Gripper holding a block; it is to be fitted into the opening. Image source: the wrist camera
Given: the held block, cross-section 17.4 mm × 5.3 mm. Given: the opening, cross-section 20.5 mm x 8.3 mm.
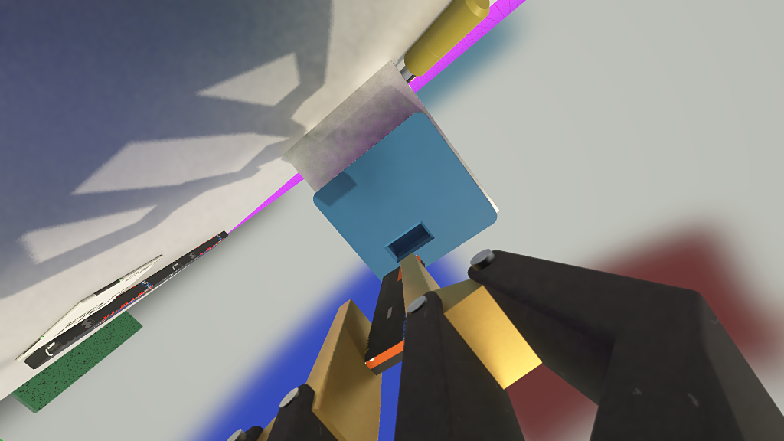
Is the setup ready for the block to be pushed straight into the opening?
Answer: Yes. It's lined up and straight, so push it straight in.
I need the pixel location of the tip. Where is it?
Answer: (403, 270)
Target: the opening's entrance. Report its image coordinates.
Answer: (408, 242)
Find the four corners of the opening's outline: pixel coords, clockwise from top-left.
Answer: (387, 247), (420, 224), (430, 237), (397, 259)
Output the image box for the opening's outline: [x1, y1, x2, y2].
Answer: [387, 224, 430, 259]
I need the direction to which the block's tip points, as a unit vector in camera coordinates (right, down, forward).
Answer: [0.10, -0.33, 0.94]
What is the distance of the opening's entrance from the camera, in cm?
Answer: 17.1 cm
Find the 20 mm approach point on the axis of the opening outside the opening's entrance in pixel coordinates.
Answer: (406, 260)
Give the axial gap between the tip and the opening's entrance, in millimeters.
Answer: 30 mm
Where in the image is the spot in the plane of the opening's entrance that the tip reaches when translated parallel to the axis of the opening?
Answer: (407, 241)
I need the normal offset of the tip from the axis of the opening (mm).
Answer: 1 mm
